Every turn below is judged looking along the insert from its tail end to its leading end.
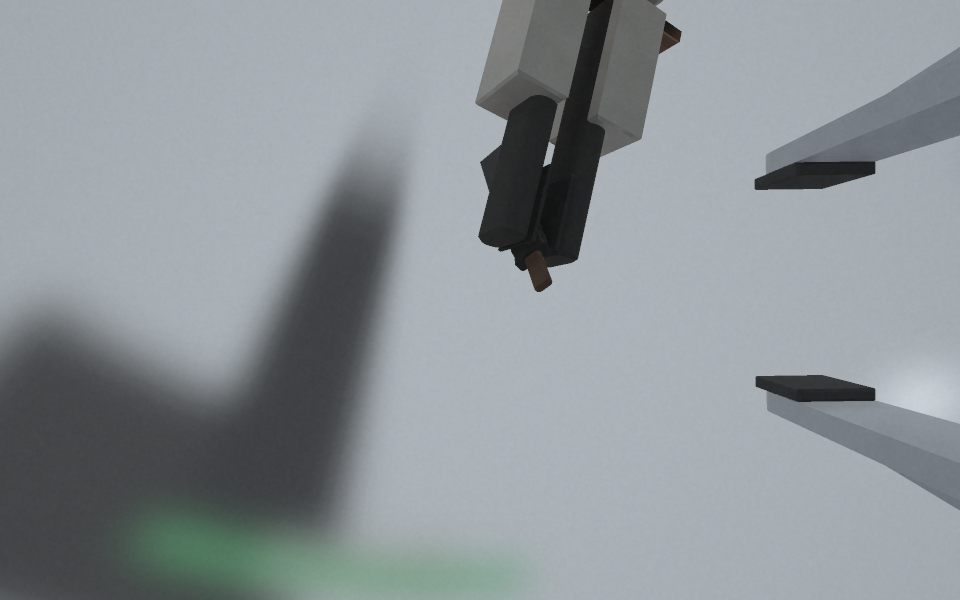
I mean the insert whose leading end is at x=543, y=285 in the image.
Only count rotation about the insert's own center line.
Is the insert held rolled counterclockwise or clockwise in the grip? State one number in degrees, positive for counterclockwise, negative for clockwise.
20

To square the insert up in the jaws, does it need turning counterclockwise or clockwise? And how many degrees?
Clockwise, 20°

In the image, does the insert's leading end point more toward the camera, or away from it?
Toward
